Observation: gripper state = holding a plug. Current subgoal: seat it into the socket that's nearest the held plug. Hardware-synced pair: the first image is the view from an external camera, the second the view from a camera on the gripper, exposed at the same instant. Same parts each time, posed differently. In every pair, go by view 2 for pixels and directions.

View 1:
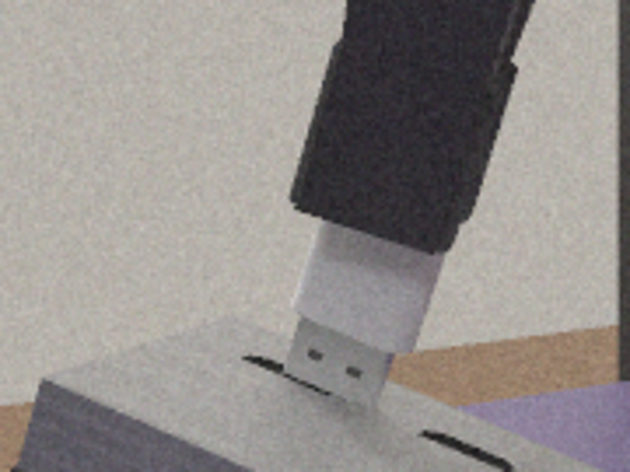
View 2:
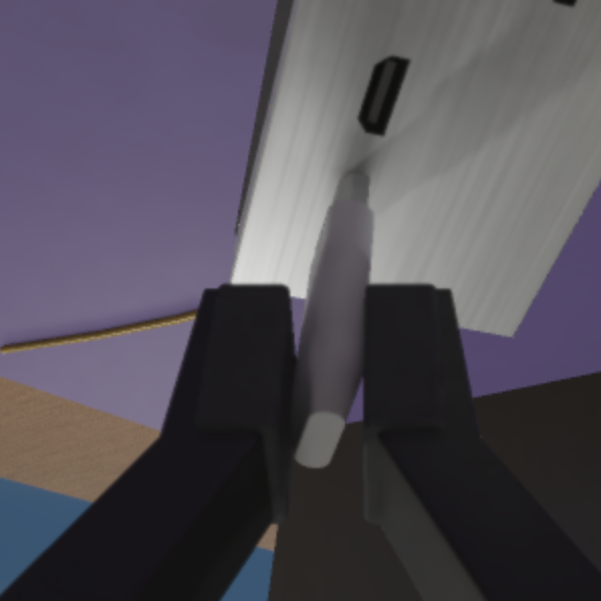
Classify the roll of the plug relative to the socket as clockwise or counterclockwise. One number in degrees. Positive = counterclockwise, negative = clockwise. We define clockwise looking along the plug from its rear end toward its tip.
0
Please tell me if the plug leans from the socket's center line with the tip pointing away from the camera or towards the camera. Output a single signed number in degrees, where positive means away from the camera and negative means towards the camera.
+1
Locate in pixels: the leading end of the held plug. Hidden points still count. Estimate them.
(345,204)
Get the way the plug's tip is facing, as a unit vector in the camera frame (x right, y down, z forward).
[0.05, -0.65, 0.76]

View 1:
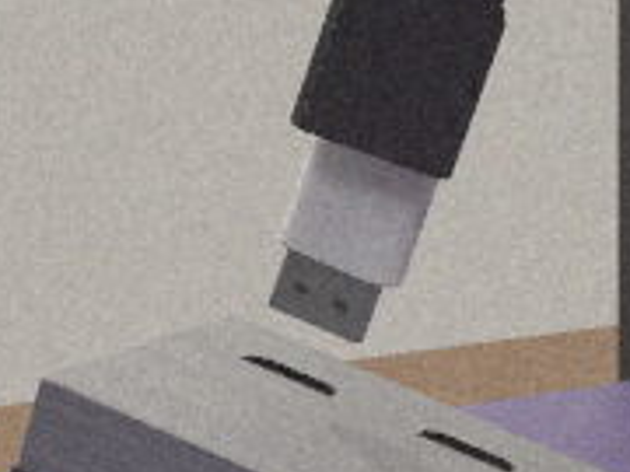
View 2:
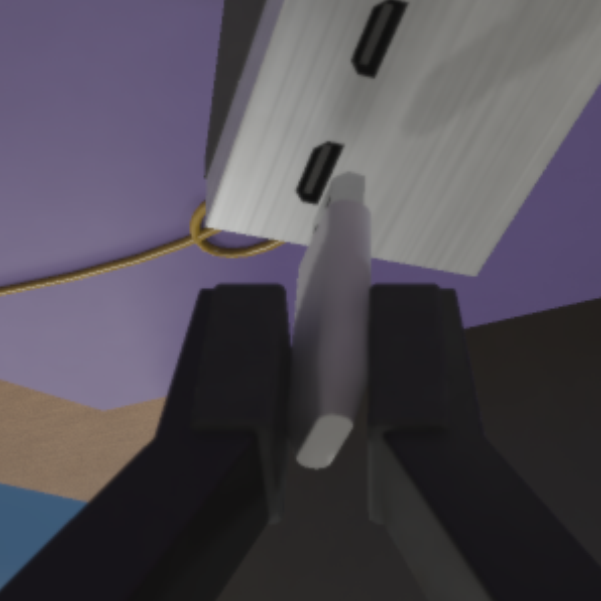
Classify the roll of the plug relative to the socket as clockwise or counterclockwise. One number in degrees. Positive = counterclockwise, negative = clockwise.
0
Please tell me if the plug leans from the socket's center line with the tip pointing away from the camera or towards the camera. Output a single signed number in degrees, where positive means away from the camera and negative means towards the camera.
+3
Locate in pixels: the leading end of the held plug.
(336,202)
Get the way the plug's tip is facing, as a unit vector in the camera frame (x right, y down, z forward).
[0.00, -0.66, 0.75]

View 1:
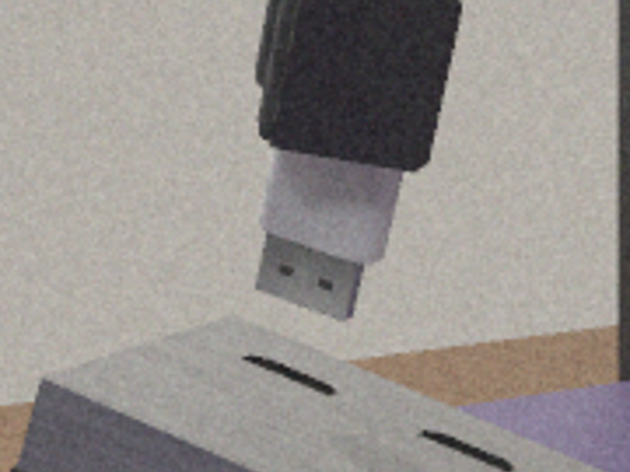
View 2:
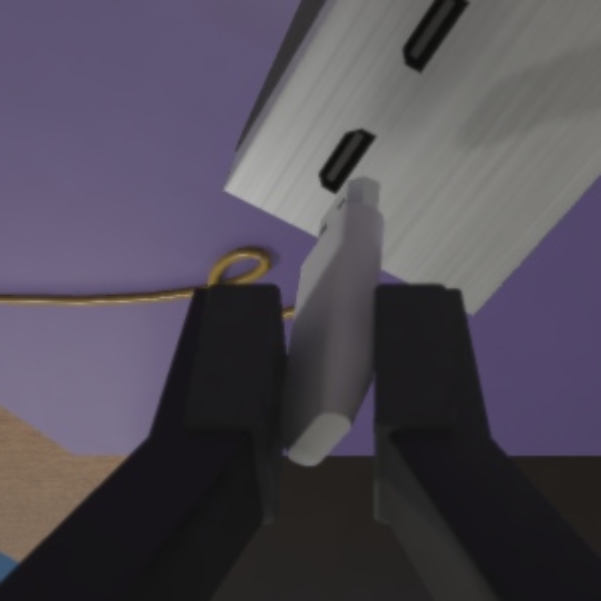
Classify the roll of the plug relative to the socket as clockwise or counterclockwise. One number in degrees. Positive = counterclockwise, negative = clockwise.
+1
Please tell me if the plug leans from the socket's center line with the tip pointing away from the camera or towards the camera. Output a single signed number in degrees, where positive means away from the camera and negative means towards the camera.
-4
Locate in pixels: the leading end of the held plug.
(347,205)
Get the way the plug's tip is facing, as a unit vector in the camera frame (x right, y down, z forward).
[0.05, -0.64, 0.76]

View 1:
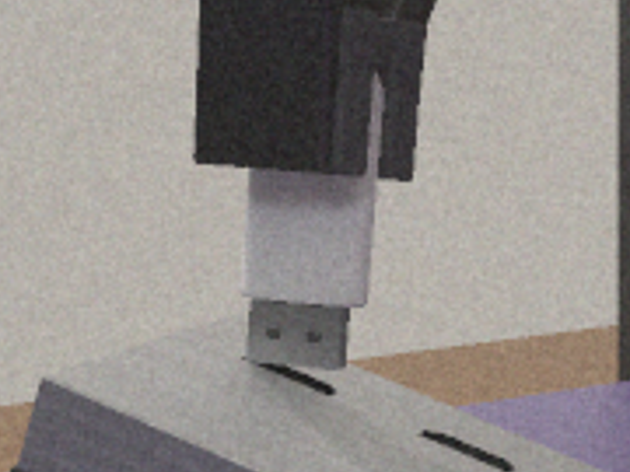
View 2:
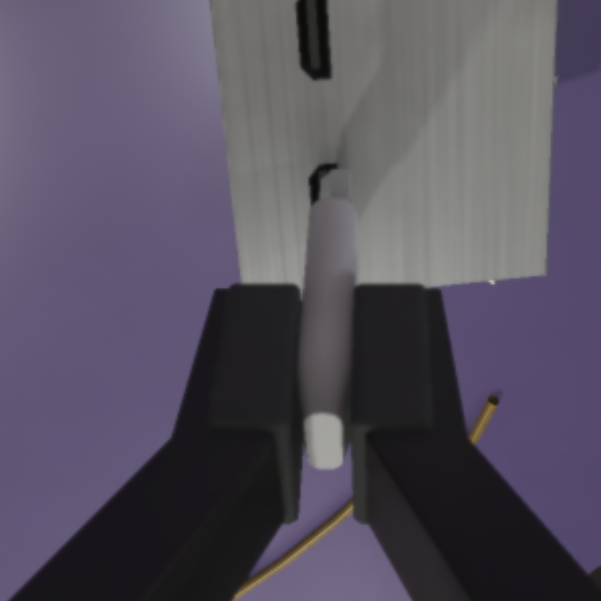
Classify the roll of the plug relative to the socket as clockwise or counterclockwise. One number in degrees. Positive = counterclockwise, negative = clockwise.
-1
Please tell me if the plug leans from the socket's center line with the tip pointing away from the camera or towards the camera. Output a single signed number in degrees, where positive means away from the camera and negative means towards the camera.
-15
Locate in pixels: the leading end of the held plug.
(336,202)
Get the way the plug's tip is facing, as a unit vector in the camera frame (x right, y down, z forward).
[0.00, -0.66, 0.75]

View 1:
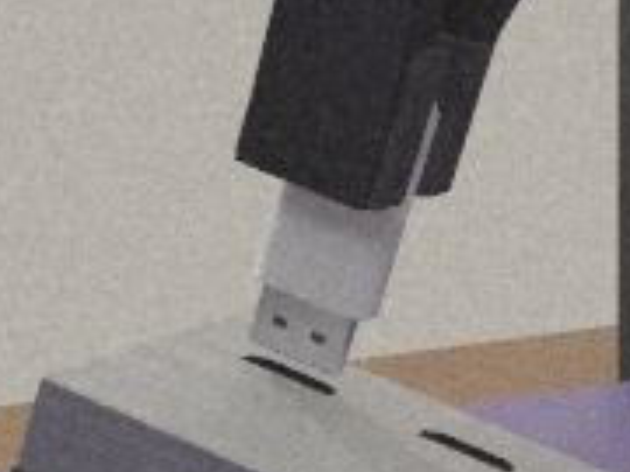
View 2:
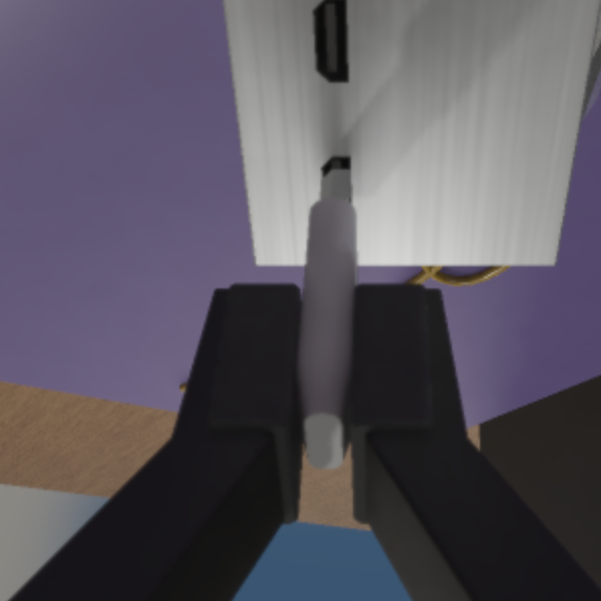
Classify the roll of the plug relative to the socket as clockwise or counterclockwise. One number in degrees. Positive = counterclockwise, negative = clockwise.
0
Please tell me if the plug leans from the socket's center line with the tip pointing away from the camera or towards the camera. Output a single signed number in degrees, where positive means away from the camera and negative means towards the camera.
0
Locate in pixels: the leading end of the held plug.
(336,202)
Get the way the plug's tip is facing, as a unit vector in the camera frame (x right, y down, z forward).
[0.00, -0.66, 0.75]
